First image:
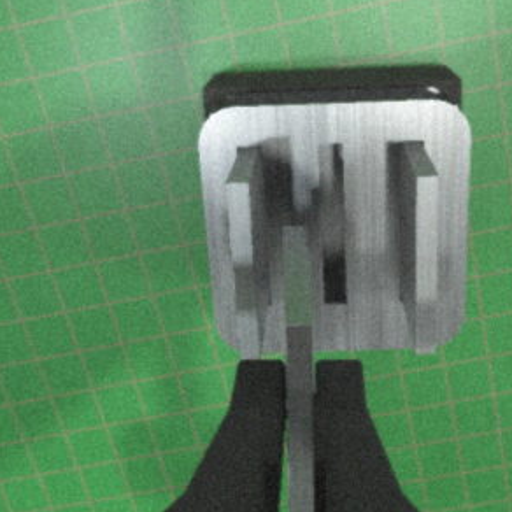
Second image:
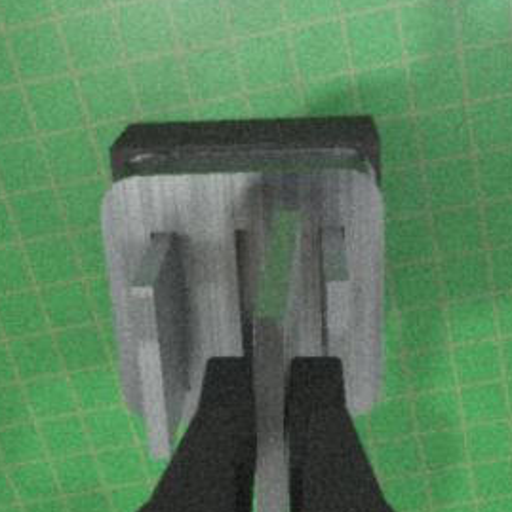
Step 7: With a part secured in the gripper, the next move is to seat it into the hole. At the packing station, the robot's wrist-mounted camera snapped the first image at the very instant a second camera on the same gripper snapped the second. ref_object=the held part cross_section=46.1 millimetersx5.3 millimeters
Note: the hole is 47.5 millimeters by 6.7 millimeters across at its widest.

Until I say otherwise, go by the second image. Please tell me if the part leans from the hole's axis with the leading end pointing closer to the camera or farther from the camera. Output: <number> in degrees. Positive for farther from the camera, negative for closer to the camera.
0
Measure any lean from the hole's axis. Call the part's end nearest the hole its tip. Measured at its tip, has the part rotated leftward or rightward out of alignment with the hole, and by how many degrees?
Rightward, 3°
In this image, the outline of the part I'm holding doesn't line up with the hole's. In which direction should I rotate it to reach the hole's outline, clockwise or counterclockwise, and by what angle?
Counterclockwise, 2°.
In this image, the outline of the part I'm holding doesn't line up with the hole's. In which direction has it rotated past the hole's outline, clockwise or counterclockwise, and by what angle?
Clockwise, 2°.
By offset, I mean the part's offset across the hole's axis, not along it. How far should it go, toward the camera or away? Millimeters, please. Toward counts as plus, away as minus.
-15 mm
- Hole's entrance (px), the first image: (332, 226)
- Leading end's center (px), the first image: (294, 310)
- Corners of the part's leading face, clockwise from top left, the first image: (282, 225), (304, 225), (305, 388), (285, 389)
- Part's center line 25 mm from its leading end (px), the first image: (296, 357)
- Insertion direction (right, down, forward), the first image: [0.00, -0.36, 0.93]
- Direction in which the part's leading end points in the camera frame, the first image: [-0.05, -0.36, 0.93]
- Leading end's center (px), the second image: (288, 302)
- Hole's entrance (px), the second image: (252, 311)
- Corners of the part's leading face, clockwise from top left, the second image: (276, 210), (300, 210), (299, 387), (278, 386)
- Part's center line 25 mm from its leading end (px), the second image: (281, 353)
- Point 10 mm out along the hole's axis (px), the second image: (250, 328)
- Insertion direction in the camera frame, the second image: [0.00, -0.36, 0.93]
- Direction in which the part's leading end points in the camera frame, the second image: [0.05, -0.36, 0.93]
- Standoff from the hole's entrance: 25 mm
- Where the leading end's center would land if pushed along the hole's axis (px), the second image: (289, 263)
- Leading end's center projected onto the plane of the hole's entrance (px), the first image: (297, 273)
